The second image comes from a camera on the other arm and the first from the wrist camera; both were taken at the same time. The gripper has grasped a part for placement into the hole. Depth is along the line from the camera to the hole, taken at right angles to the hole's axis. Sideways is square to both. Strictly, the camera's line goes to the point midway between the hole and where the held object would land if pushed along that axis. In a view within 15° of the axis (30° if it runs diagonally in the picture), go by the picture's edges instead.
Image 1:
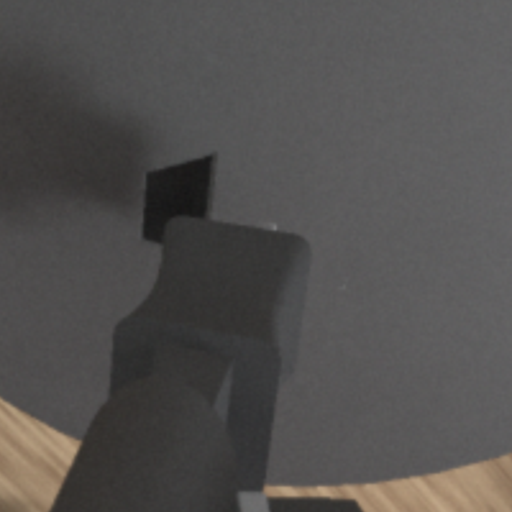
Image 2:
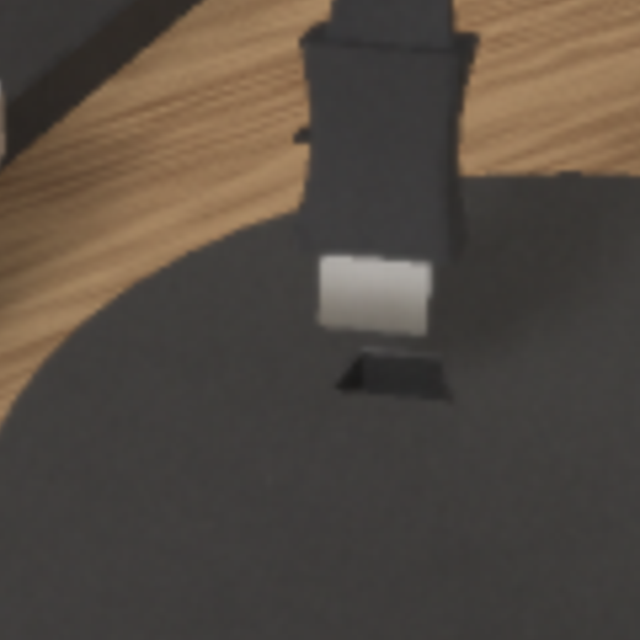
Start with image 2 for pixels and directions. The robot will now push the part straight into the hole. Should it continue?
No. Swing the part's back end 2 deg left and 21 deg toward the camera, pivoting on its tip. Shift the part 1.9 mm right and 4.6 mm away from the camera. Then guide it straight in.
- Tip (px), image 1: (243, 262)
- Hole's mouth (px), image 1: (176, 208)
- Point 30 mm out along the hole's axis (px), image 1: (240, 383)
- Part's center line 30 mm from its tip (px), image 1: (174, 449)
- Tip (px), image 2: (375, 324)
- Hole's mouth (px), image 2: (396, 372)
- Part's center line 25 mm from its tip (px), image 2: (391, 35)
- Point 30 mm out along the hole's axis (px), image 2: (400, 79)
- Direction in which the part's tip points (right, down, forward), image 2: [-0.04, 0.99, 0.14]
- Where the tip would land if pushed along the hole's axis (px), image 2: (374, 403)
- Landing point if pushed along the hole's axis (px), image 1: (225, 219)
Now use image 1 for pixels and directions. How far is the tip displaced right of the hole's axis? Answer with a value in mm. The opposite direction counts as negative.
3.9
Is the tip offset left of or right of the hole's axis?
Right
